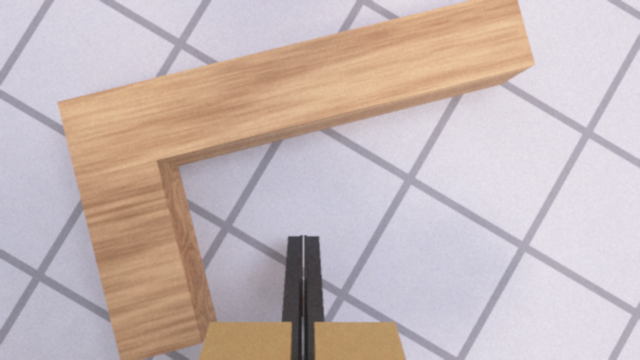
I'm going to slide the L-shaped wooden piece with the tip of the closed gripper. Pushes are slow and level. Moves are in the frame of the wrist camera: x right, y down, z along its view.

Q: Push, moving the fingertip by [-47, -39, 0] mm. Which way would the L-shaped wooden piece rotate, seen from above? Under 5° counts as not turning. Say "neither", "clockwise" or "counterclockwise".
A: clockwise
